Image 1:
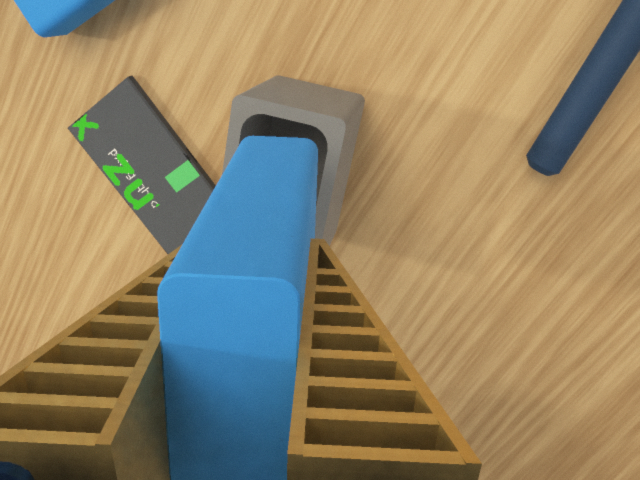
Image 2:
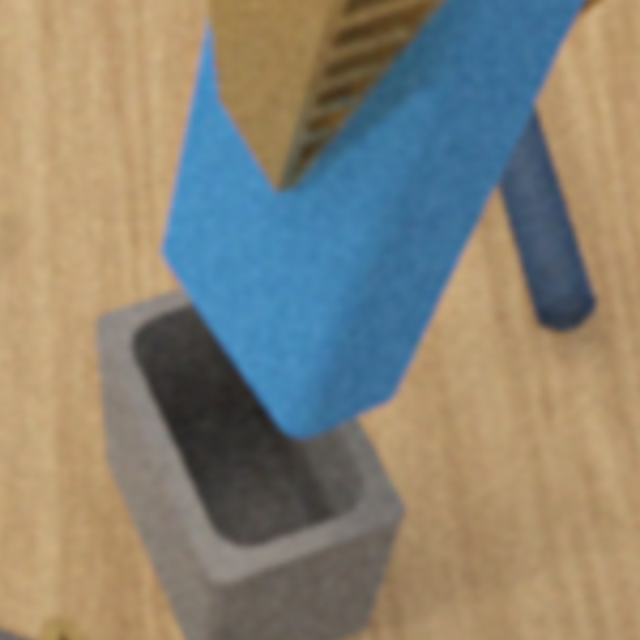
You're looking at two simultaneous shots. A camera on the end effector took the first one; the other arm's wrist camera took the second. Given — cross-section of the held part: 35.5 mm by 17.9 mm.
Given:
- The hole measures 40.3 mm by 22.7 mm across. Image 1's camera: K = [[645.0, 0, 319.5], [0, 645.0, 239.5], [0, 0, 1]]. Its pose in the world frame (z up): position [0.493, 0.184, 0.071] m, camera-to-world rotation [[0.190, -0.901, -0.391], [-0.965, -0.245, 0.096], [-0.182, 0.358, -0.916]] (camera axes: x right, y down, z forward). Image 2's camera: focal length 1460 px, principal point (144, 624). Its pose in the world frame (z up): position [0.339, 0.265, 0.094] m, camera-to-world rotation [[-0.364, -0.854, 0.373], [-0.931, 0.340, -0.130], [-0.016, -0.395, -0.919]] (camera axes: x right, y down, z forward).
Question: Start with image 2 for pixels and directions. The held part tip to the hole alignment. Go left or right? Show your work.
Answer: Tip at (276, 319), hole at (245, 413)
Gap along the axis ≈ 16.8 mm
Pushed straight in, it lands at (268, 388)
Its miss has a component of 21.1 px right
Scale that way ≈ 7.04 px/mm
Offset = 21.1 / 7.04 = 3.0 mm
=> left

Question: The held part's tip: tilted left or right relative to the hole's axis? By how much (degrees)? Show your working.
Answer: Tip at (276, 319)
30 mm back along its center line: (331, 153)
If it were straight, that would be at (294, 164)
The difference has a component of 35.9 px right
At about 8.82 px/mm, that's 35.9 / 8.82 = 4.1 mm
Its tail end leans asin(4.1 / 30) = 8° that way, so its tip points left
=> left, 8°

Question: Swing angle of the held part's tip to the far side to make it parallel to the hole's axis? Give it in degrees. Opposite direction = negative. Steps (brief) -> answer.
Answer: Tip at (276, 319)
30 mm back along its center line: (331, 153)
If it were straight, that would be at (294, 164)
The difference has a component of 16.2 px to the far side
At about 6.97 px/mm, that's 16.2 / 6.97 = 2.3 mm
Its tail end leans asin(2.3 / 30) = 4° that way, so its tip points to the near side
=> 4

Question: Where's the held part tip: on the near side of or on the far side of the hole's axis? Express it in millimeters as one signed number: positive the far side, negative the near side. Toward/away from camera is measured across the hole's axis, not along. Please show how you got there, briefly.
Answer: Image 2: tip at (276, 319), hole at (245, 413)
Image 1: tip at (277, 210), hole at (274, 194)
Let g be the gap along the axis, d the offset away from image 2's camera, and s the offset to the right in image 2
s ≈ 3.0 mm
In image 2 it looks 12.5 mm out along the axis: 0.52 g + 0.85 d - 0.01 s = 12.5
In image 1 it looks 2.3 mm out along the axis: 0.38 g - 0.92 d = 2.3
Solving: g = 16.8 mm, d = 4.4 mm
=> 4.4

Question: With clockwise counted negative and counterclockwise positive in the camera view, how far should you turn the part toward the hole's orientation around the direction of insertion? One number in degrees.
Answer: -9°

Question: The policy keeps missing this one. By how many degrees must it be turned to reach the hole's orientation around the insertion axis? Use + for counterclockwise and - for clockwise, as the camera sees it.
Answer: -9°
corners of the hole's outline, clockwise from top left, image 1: (244, 109), (331, 130), (302, 273), (222, 253)
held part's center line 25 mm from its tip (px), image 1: (266, 254)
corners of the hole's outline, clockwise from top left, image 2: (119, 327), (262, 279), (378, 503), (225, 558)
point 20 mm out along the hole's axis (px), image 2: (252, 331)
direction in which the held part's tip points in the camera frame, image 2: [-0.13, 0.45, 0.89]
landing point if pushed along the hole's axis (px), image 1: (293, 190)
